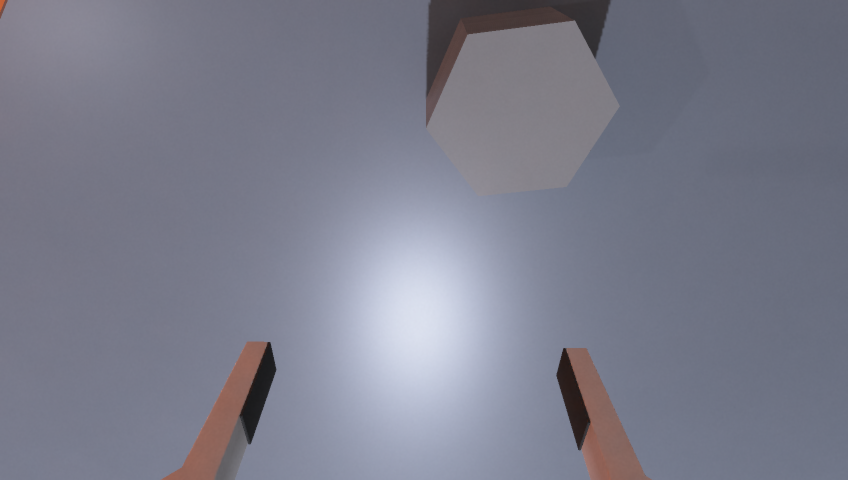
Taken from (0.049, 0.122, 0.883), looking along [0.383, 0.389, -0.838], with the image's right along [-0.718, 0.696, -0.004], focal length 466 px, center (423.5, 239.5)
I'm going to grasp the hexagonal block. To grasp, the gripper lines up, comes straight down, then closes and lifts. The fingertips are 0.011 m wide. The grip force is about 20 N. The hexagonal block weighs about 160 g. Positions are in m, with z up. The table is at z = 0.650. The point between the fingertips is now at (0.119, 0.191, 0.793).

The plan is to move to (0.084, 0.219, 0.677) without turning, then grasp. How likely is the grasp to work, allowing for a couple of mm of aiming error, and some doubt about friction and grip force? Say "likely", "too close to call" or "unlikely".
too close to call
